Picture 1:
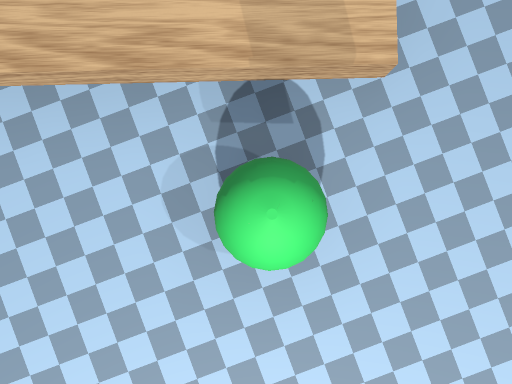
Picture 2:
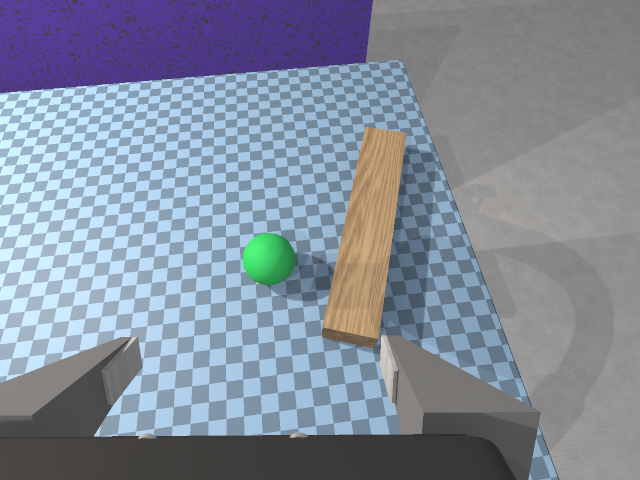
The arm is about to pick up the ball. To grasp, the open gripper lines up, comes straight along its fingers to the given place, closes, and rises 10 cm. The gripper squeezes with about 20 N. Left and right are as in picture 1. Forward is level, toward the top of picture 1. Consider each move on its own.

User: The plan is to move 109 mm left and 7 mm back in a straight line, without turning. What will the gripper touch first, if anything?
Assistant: Nothing

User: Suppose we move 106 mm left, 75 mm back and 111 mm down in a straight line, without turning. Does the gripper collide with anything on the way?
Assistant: No
